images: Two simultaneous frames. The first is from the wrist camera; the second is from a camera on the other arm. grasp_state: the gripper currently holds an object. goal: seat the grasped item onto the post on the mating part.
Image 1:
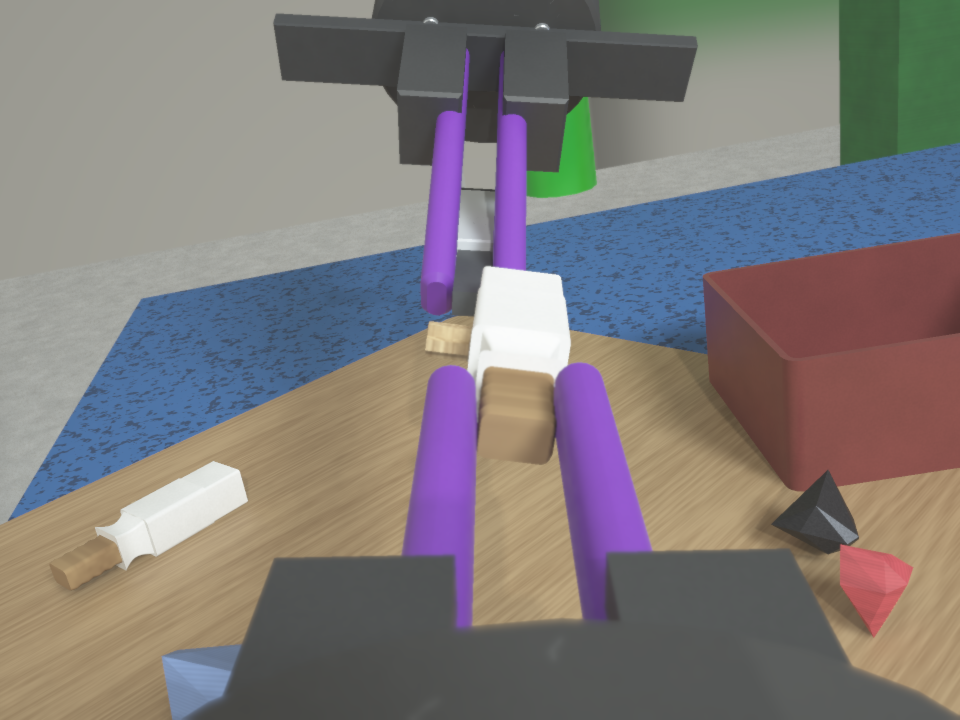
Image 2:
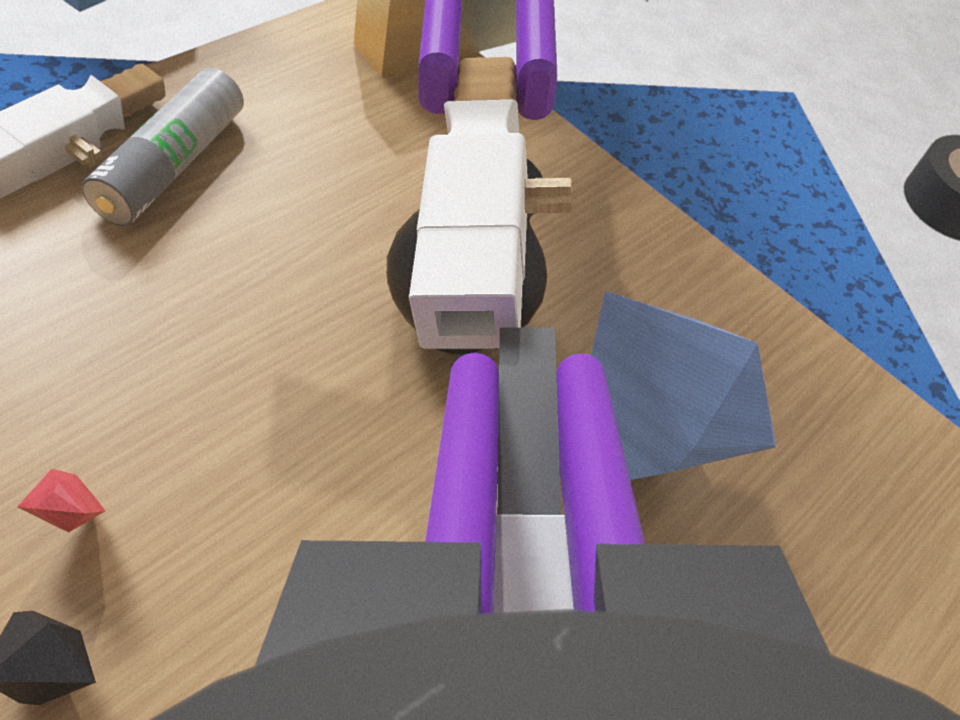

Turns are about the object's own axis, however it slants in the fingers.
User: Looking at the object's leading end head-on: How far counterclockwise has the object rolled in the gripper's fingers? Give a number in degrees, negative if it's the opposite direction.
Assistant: 8.1
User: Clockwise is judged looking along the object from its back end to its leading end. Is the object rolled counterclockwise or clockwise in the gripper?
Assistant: Clockwise
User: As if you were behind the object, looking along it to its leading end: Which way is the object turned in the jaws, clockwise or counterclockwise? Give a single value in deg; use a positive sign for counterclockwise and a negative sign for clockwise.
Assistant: -8.1
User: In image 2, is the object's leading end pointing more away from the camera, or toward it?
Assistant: Toward
